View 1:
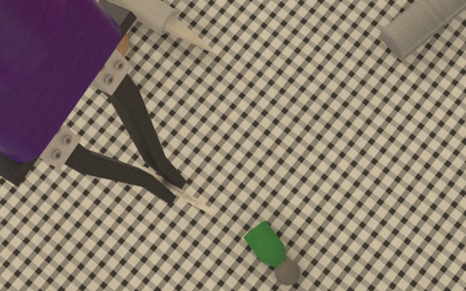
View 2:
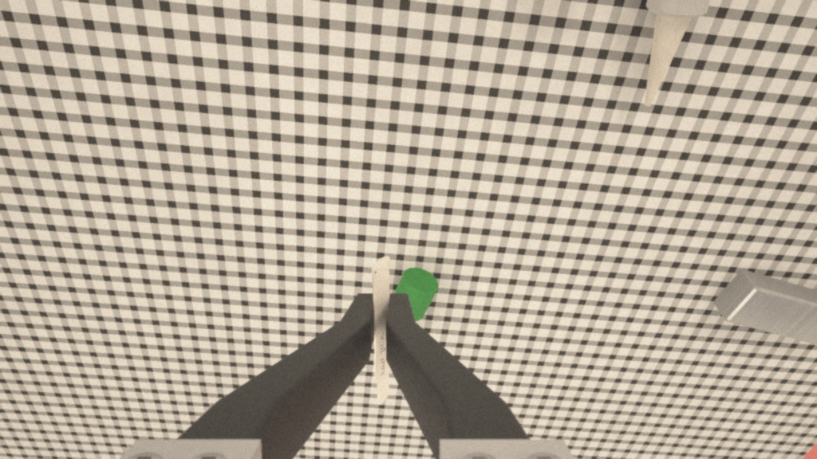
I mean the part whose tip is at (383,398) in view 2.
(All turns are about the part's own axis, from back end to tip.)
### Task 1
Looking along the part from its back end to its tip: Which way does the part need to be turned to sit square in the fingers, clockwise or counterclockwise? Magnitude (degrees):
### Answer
26° counterclockwise
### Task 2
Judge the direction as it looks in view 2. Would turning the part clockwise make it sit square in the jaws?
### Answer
No
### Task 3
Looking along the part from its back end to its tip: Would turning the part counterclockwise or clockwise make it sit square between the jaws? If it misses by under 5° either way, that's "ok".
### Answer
Counterclockwise
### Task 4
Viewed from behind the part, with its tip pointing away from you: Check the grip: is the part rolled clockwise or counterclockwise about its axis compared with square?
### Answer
Clockwise
